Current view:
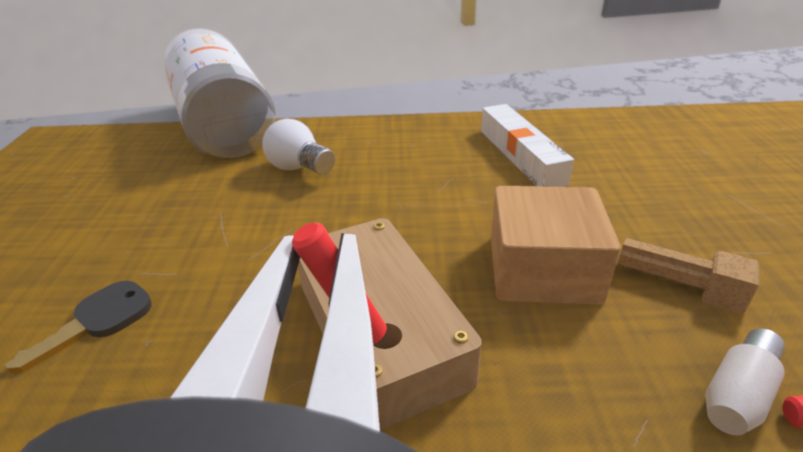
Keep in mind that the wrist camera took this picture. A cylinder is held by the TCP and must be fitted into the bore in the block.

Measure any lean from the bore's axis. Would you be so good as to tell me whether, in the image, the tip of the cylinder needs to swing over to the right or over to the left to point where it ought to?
It needs to swing 21° over to the left.
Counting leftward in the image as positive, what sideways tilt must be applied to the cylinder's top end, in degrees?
-21°
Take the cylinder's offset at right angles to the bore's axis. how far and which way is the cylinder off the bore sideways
3.3 mm left
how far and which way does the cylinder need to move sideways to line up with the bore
3.3 mm right
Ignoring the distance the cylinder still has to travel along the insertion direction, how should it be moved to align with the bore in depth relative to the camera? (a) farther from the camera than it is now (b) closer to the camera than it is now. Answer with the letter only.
a
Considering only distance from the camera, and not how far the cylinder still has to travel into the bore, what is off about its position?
It is too close to the camera
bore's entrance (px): [385, 335]
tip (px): [373, 334]
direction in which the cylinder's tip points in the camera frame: [0.38, 0.74, 0.55]
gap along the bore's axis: 1.17 cm
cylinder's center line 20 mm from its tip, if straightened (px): [369, 281]
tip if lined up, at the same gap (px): [383, 308]
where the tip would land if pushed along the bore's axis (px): [376, 362]
